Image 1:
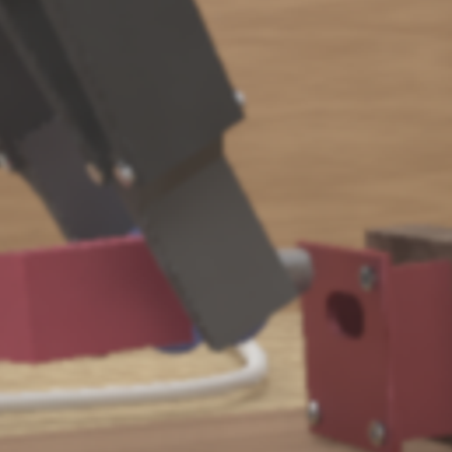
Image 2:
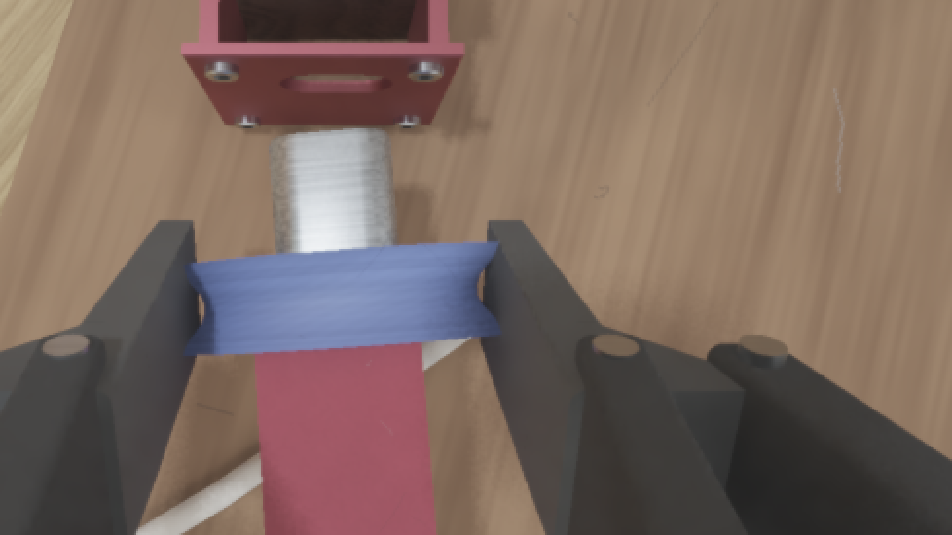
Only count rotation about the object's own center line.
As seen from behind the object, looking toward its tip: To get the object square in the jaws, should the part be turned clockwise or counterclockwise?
Clockwise
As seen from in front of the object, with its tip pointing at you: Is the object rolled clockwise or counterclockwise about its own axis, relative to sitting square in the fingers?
Clockwise
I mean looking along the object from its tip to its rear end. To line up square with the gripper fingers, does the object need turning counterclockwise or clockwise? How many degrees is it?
4° counterclockwise
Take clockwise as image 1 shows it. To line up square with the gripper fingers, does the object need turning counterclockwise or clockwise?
Clockwise
